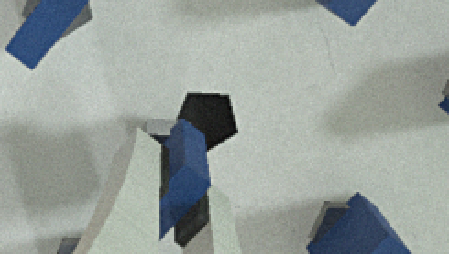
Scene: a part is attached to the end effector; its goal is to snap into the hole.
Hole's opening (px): (206, 120)
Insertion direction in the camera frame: [-0.04, -0.27, 0.96]
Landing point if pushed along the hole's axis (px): (165, 142)
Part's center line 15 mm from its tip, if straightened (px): (169, 168)

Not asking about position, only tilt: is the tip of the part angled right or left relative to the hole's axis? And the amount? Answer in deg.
2.9° right

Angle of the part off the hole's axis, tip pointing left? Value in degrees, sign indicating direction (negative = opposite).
-2.9

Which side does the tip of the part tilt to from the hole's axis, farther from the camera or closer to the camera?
Closer

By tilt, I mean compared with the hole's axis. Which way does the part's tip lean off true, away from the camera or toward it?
Toward

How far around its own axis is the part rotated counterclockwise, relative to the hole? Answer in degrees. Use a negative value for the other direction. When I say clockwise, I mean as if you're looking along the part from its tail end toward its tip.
0.0

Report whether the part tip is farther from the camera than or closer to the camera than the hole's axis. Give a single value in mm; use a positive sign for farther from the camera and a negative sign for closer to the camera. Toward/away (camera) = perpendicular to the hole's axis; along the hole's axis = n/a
2.8

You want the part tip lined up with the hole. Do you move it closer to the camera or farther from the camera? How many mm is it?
2.8 mm closer

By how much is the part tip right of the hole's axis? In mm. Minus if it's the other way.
-9.3
